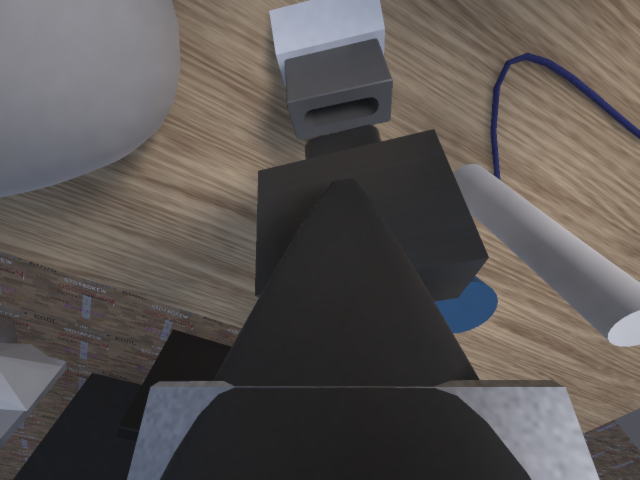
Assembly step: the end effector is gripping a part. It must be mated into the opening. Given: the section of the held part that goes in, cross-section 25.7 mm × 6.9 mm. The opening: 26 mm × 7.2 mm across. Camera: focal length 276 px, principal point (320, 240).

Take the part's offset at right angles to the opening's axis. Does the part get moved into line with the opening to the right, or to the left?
right
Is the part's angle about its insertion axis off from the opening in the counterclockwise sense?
Yes.
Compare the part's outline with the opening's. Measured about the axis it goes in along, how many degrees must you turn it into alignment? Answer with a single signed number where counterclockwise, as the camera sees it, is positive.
-3.1 degrees
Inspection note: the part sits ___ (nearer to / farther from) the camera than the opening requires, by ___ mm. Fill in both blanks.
Farther from, 3.8 mm
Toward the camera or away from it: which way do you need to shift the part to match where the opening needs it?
Toward
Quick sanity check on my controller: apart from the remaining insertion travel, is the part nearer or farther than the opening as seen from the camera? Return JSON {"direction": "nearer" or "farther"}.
{"direction": "farther"}
